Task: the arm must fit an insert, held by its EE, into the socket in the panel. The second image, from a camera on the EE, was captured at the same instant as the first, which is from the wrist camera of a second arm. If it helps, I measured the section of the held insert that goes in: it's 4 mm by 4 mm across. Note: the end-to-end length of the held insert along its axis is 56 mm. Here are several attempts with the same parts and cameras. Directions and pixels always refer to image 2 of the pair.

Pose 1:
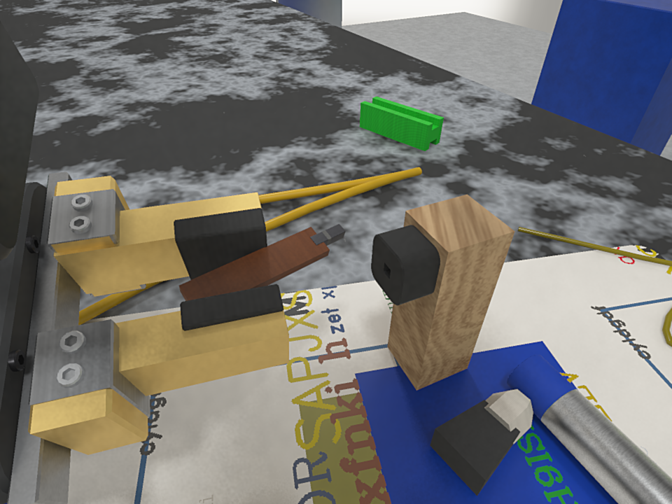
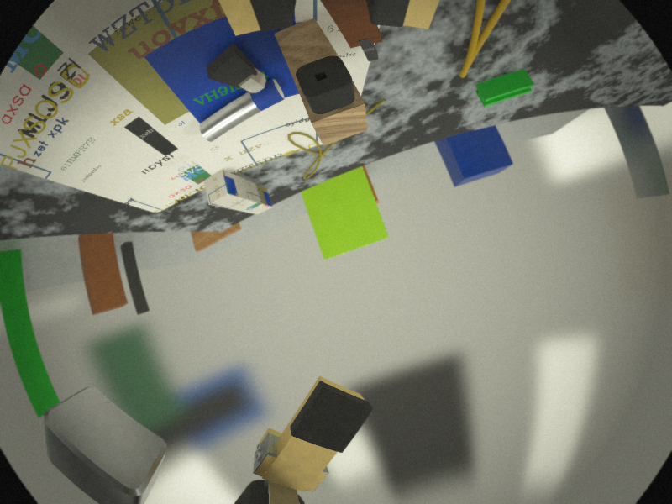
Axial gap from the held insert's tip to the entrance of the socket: 7.3 mm

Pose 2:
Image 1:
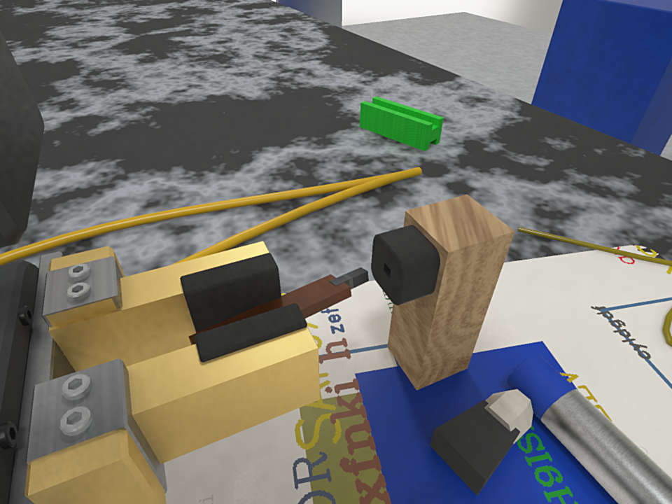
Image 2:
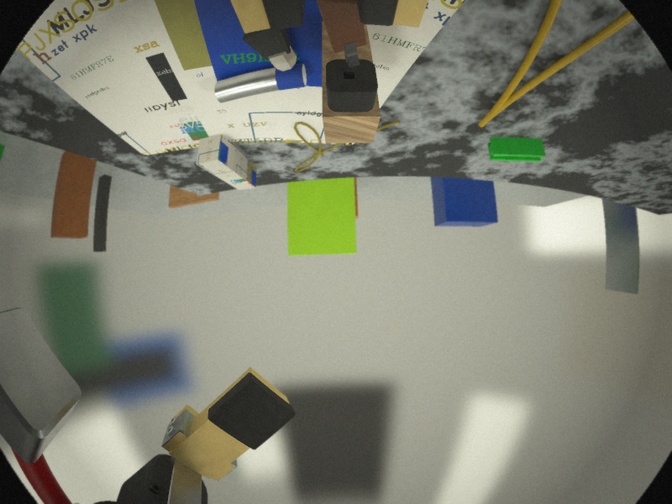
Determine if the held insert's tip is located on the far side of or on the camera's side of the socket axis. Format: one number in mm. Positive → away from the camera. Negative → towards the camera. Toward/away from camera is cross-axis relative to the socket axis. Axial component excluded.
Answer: -0.4
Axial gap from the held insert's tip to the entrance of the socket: 7.7 mm
